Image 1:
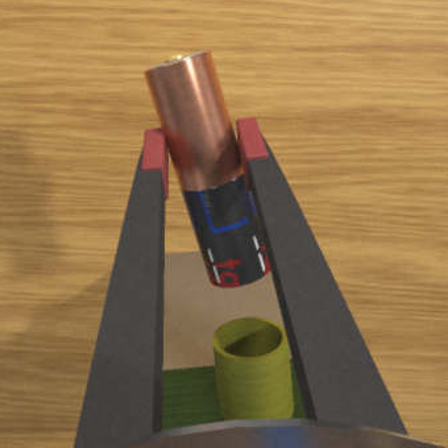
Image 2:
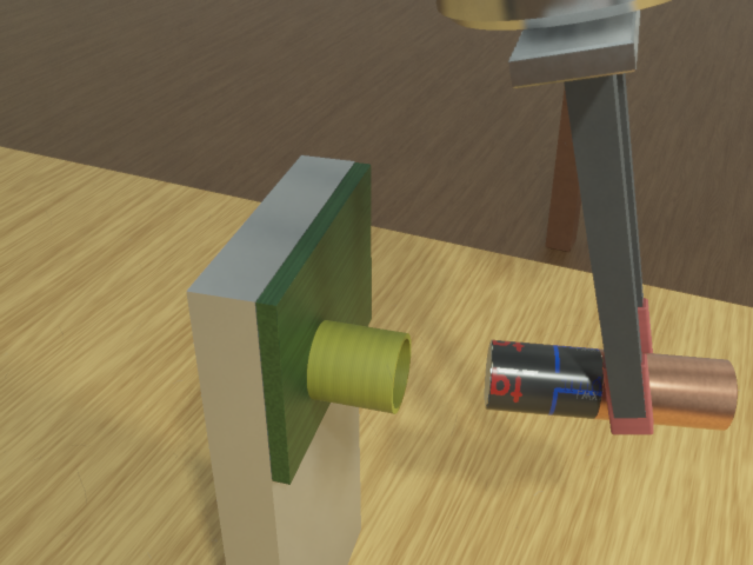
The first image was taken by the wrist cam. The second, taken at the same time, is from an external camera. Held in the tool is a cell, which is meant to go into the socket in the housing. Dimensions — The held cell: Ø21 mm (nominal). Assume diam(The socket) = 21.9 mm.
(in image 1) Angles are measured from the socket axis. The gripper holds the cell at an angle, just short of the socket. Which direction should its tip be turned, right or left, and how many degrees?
Left, 10.5 degrees

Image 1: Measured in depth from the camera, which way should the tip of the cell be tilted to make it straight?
Away from the camera

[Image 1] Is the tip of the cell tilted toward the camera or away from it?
toward

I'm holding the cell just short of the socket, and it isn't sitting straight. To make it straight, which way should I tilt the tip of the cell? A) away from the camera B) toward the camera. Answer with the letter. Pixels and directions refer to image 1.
A

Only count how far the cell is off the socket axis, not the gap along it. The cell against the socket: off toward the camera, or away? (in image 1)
toward the camera

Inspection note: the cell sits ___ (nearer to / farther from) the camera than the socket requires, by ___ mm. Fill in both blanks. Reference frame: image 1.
Nearer to, 4.7 mm

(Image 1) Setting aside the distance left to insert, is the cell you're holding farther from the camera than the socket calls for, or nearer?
Nearer
